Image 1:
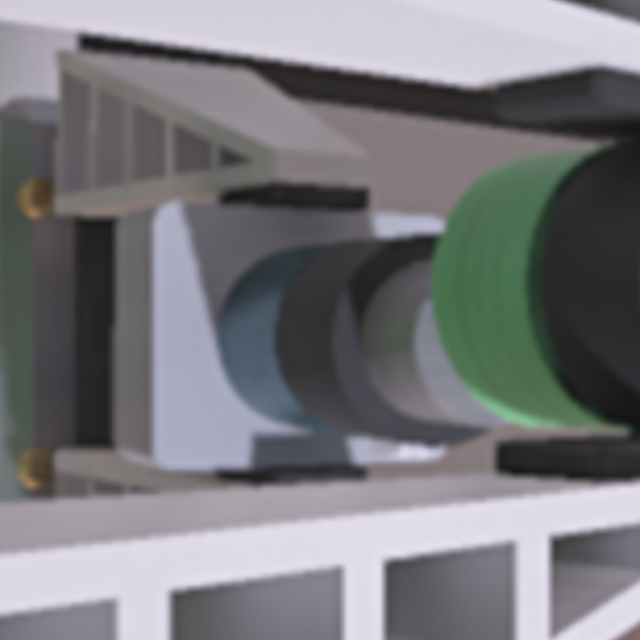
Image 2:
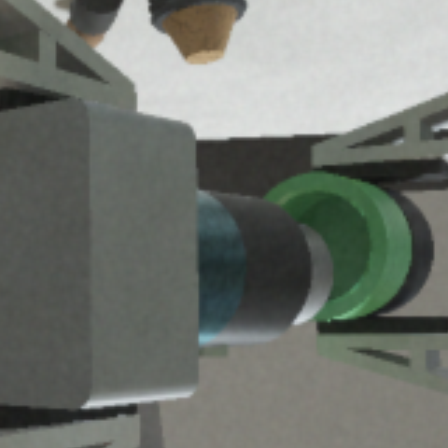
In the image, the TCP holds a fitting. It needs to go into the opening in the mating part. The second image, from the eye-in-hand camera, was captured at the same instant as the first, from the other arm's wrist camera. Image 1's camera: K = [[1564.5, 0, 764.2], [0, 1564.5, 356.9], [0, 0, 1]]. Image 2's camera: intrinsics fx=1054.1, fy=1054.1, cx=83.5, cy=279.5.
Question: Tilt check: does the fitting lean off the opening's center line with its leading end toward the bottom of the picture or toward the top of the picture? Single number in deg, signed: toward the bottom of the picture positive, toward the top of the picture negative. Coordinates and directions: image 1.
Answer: 1

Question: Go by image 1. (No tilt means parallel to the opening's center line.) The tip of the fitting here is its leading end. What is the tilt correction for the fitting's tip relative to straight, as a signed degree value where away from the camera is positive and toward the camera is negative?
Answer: +9°
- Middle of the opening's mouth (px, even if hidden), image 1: (548, 292)
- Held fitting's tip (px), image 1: (491, 341)
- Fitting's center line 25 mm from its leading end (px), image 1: (369, 338)
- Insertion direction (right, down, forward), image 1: [0.70, 0.00, -0.72]
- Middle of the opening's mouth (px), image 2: (313, 246)
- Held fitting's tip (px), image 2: (289, 273)
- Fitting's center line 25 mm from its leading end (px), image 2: (171, 268)
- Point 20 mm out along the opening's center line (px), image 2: (252, 241)
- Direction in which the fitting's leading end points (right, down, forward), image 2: [0.66, 0.02, 0.75]
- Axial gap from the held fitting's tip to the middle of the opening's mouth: 0.0078 m
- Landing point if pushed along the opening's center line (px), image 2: (311, 273)
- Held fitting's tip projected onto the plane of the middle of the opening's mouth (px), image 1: (552, 340)

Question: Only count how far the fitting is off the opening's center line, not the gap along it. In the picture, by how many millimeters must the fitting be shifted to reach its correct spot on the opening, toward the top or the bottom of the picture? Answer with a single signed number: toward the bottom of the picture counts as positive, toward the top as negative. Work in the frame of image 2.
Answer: -3.6 mm

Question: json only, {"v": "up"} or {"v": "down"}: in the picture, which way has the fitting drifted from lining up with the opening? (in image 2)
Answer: {"v": "down"}
